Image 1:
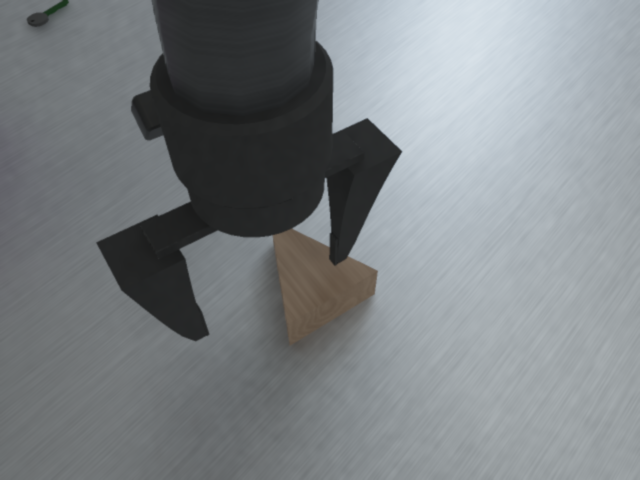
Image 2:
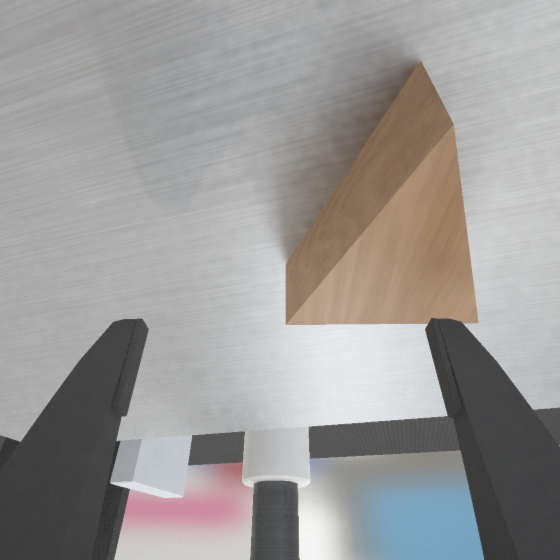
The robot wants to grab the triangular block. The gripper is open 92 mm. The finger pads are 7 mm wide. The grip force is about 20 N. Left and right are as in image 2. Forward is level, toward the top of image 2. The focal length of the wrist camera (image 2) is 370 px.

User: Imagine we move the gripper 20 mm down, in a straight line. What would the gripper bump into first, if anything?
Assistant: The triangular block
